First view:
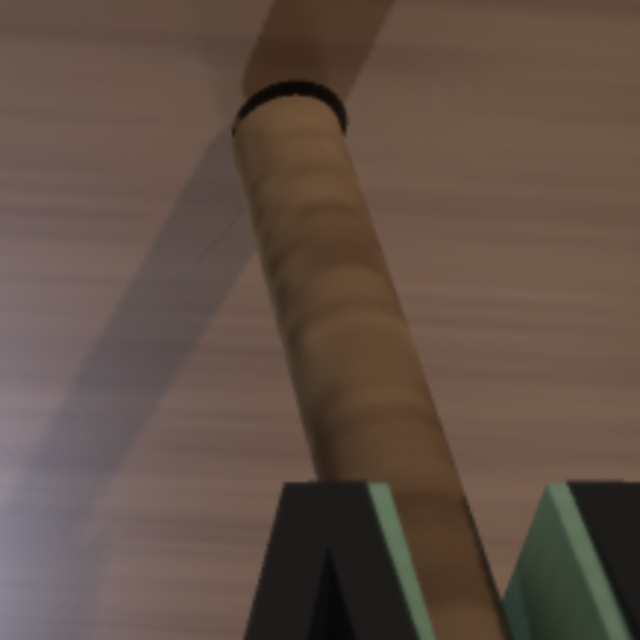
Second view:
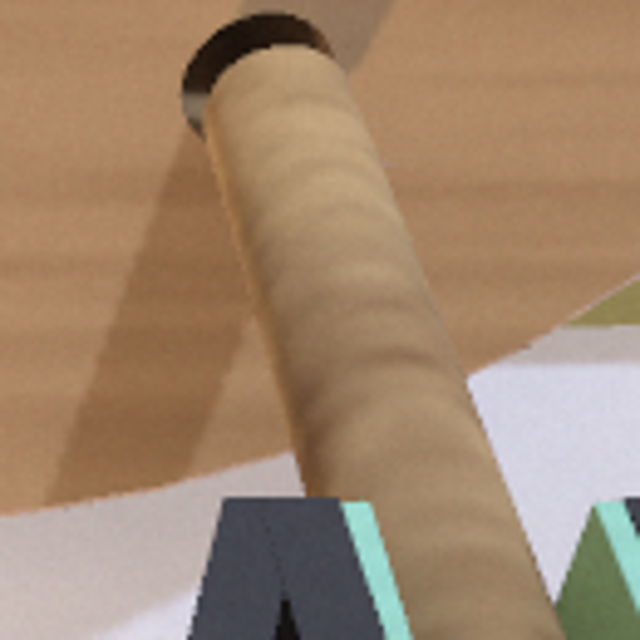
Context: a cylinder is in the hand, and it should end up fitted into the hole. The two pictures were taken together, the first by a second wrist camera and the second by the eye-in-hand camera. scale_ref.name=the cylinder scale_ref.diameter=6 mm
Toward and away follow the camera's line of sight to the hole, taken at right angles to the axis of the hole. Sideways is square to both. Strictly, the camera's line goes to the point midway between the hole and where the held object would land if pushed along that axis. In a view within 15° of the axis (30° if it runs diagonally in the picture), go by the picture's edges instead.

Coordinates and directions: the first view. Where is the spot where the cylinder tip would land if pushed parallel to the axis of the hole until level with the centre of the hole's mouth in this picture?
(282, 122)

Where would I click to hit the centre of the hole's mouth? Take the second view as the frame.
(257, 83)

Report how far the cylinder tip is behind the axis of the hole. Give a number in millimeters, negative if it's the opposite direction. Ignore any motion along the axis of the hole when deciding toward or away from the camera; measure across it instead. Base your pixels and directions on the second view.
0.6

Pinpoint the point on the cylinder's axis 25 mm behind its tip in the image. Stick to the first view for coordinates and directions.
(384, 472)

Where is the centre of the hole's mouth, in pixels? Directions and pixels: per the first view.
(289, 128)

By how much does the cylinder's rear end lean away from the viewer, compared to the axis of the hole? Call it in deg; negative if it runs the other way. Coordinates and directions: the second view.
-3

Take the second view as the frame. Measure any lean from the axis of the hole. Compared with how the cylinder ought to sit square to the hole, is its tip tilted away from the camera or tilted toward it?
Away from the camera

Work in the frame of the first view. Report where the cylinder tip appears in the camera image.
(285, 141)

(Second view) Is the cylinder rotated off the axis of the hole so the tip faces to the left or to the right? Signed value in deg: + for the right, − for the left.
5

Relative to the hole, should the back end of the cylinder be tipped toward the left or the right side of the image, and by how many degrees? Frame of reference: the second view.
Toward the right side, 5 degrees

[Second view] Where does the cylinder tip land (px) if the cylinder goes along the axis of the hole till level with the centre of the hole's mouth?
(266, 92)

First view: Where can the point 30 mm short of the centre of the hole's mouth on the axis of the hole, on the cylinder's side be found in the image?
(347, 529)

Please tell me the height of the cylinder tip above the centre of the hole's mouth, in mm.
1.8 mm

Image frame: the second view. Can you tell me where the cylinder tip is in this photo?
(277, 113)

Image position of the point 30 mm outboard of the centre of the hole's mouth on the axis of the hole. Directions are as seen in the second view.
(498, 542)

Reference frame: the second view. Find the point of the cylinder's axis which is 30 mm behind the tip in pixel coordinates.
(435, 585)

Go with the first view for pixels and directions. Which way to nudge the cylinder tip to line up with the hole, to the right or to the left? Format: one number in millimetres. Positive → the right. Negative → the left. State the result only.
0.3
